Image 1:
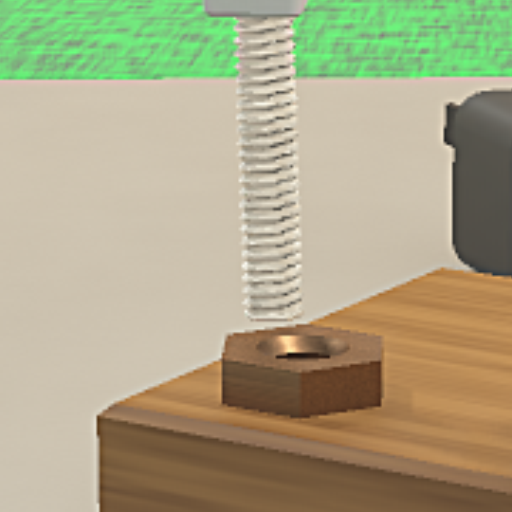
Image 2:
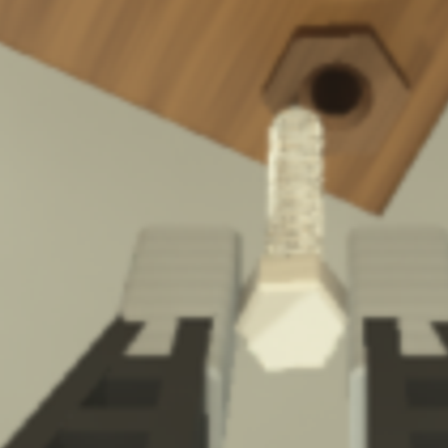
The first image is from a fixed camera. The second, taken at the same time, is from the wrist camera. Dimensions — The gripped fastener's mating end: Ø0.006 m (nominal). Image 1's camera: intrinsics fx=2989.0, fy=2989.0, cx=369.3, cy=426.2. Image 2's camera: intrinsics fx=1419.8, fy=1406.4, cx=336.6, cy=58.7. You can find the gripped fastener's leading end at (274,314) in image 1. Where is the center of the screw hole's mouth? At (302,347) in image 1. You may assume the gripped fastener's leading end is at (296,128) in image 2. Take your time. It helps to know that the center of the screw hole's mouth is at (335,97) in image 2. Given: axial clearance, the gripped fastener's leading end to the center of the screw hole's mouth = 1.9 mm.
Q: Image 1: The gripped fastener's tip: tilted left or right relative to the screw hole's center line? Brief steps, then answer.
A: Tip at (274,314)
20 mm back along its center line: (267,113)
If it were straight, that would be at (273,113)
The difference has a component of 6.3 px left
At about 10.43 px/mm, that's 6.3 / 10.43 = 0.6 mm
Its back end leans asin(0.6 / 20) = 2° that way, so its tip points right
Answer: right
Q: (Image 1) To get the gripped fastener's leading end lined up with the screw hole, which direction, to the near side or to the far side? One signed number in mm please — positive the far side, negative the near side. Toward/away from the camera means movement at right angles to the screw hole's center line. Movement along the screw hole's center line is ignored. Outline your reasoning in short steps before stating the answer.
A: Image 1: tip at (274,314), screw hole at (302,347)
Image 2: tip at (296,128), screw hole at (335,97)
Let g be the gap along the axis, d the offset away from image 1's camera, and s the offset to the right in image 1
s ≈ -2.8 mm
In image 1 it looks 3.2 mm out along the axis: 0.96 g + 0.27 d = 3.2
In image 2 it looks -4.6 mm across the axis (right is positive): -1.0 d - 0.09 s = -4.6
Solving: g = 2.0 mm, d = 4.9 mm
Answer: -4.9
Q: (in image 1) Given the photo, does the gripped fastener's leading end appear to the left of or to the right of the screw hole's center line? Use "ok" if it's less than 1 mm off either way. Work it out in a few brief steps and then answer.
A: Tip at (274,314), screw hole at (302,347)
Gap along the axis ≈ 1.9 mm
Pushed straight in, it lands at (274,333)
Its miss has a component of 28.8 px left
Scale that way ≈ 10.28 px/mm
Offset = 28.8 / 10.28 = 2.8 mm
Answer: left
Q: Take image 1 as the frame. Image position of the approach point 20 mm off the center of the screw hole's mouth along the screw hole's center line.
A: (302,143)
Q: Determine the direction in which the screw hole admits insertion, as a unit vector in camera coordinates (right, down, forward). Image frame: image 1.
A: [-0.01, 0.96, 0.29]
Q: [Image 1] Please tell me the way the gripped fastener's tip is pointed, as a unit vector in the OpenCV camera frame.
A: [0.02, 0.95, 0.31]
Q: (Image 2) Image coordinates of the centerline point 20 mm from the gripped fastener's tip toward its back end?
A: (294,210)
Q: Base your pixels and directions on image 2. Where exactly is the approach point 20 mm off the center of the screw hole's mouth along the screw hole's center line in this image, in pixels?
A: (335,170)
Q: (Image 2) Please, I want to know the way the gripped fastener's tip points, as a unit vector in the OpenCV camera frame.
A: [-0.02, -0.39, 0.92]
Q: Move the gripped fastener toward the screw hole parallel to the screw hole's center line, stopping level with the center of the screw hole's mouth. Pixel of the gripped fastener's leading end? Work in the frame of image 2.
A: (296,121)
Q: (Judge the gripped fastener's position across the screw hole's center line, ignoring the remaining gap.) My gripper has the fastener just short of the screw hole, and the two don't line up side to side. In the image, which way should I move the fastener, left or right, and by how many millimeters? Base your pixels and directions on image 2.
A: Right, 4.5 mm
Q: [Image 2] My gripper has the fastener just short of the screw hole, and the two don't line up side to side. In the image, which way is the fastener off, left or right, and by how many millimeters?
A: Left, 4.5 mm
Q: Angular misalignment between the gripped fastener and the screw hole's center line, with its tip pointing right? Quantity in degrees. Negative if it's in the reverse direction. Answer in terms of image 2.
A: -1
